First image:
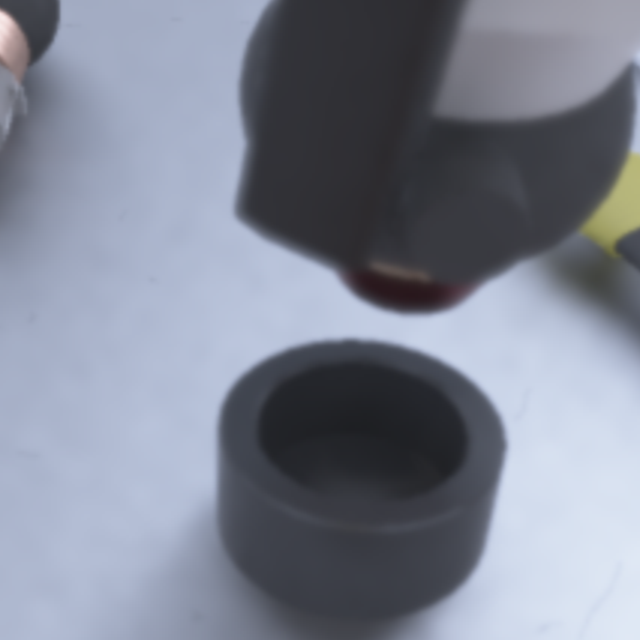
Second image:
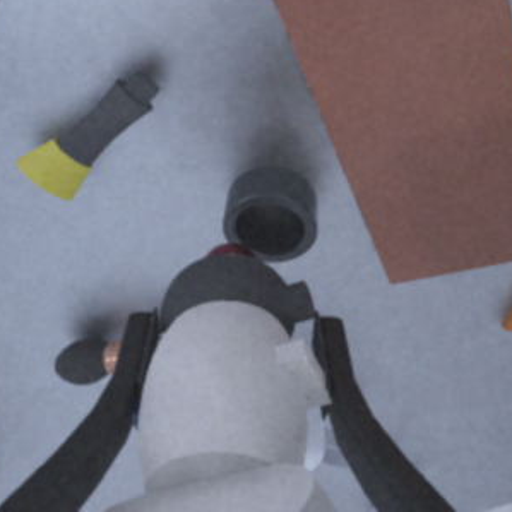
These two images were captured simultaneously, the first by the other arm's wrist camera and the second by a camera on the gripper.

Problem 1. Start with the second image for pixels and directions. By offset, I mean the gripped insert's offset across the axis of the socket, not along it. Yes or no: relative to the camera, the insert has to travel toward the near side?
Yes

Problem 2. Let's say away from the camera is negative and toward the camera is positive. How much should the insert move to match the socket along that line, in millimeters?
+1 mm

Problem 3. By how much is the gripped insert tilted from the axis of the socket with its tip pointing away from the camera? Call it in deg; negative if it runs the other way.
4

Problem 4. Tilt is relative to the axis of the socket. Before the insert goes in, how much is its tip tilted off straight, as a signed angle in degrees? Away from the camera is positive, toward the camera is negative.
+4°

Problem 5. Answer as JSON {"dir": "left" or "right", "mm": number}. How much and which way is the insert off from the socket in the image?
{"dir": "left", "mm": 9}

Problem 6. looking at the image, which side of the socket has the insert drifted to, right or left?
left
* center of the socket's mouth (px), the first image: [363, 424]
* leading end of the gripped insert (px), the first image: [405, 265]
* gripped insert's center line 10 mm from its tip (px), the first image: [423, 174]
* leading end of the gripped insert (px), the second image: [231, 261]
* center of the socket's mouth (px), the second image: [269, 231]
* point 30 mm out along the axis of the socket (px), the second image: [262, 325]
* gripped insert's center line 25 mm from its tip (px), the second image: [227, 344]
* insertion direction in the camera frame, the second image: [0.09, -0.56, 0.83]
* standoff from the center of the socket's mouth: 12 mm
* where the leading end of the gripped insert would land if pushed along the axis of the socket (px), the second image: [235, 229]
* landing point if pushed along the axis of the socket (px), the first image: [392, 365]
